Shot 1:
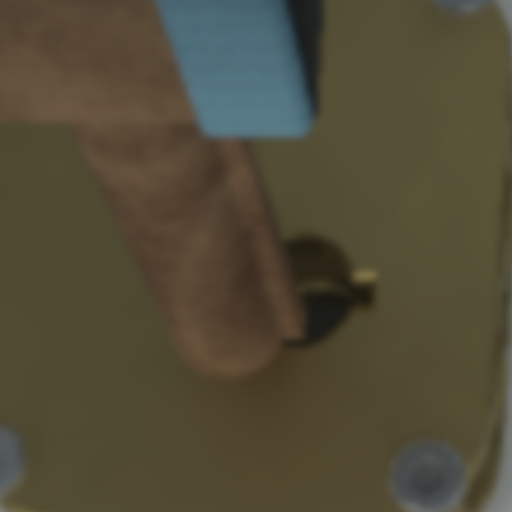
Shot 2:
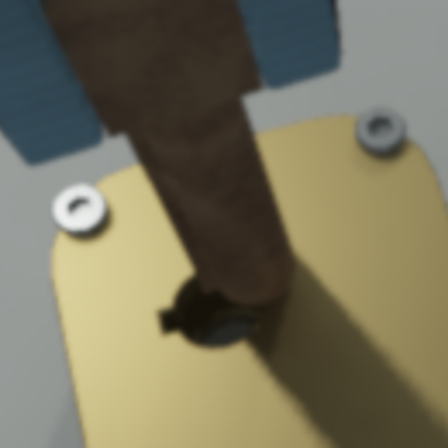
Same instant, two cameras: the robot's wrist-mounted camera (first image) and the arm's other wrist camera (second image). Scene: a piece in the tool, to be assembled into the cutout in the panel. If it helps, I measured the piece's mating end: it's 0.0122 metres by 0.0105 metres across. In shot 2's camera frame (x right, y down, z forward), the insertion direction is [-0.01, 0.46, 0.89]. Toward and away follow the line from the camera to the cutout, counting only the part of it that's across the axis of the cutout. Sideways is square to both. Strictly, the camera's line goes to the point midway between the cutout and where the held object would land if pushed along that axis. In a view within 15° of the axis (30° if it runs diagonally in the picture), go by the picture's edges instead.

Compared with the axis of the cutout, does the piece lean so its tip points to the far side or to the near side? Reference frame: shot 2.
Far side
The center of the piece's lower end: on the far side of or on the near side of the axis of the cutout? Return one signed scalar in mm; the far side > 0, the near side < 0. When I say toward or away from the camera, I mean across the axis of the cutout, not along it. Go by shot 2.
3
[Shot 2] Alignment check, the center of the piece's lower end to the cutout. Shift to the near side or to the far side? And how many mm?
3 mm to the near side
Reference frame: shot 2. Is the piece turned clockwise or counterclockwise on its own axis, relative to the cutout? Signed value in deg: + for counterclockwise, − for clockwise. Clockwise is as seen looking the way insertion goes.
3
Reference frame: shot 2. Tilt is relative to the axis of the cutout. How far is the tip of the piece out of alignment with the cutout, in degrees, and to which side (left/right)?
2 degrees, right
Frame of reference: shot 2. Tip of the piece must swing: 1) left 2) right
1
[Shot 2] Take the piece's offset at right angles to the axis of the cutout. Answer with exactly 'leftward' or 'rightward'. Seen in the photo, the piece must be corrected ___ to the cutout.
leftward
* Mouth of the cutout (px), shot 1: [295, 289]
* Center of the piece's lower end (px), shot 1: [229, 325]
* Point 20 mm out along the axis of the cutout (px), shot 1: [260, 209]
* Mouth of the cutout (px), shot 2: [217, 307]
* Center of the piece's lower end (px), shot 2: [254, 266]
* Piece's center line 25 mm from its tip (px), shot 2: [221, 183]
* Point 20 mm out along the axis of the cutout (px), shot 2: [189, 237]
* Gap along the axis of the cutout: 0 mm
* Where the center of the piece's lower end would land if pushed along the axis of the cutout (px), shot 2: [255, 267]
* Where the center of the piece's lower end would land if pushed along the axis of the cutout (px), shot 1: [230, 326]
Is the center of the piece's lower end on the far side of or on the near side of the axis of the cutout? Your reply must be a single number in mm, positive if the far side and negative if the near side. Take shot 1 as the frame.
0
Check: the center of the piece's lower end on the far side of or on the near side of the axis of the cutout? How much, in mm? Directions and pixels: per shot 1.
0 mm
